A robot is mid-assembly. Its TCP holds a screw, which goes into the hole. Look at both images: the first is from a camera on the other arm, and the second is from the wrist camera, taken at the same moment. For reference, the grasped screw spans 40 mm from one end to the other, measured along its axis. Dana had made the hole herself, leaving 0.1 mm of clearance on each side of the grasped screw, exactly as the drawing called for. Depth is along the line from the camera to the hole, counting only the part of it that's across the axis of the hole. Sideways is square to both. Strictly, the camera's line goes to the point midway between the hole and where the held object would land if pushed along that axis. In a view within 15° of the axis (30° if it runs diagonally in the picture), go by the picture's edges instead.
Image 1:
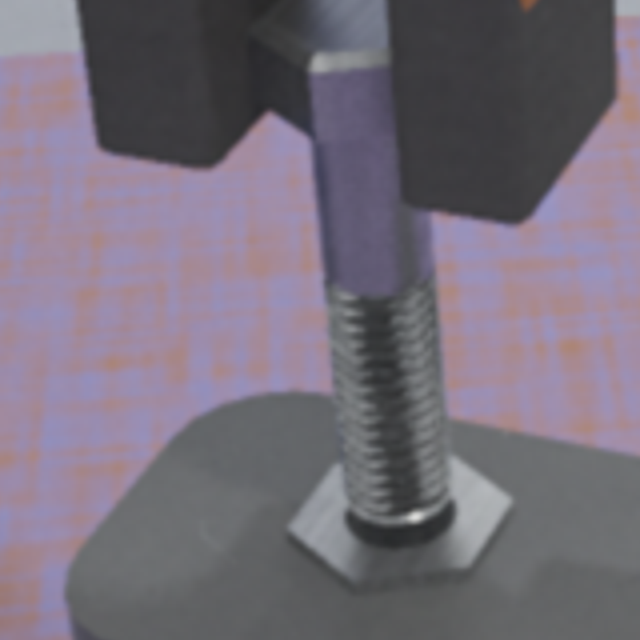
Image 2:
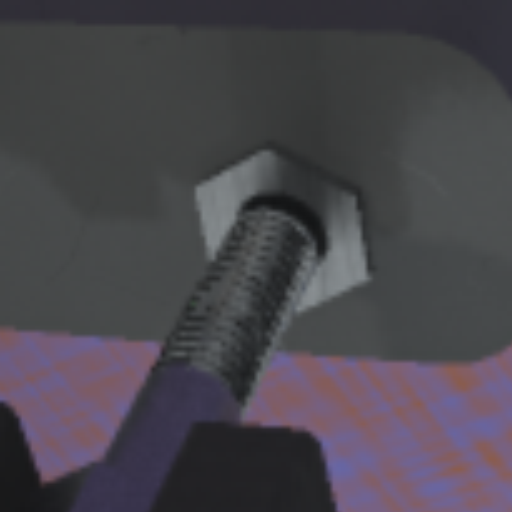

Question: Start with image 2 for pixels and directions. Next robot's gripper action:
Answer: It's lined up and straight, so slide it straight in.
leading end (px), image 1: (399,493)
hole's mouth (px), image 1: (401,513)
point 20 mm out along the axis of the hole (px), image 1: (381,286)
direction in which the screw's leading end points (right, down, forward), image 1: [-0.03, 0.82, 0.56]
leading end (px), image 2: (274,247)
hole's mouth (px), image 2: (281,234)
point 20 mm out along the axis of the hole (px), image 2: (199,389)
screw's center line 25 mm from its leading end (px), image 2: (167,452)
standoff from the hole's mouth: 1.9 mm
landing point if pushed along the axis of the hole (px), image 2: (281,233)
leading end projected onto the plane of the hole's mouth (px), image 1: (400,514)
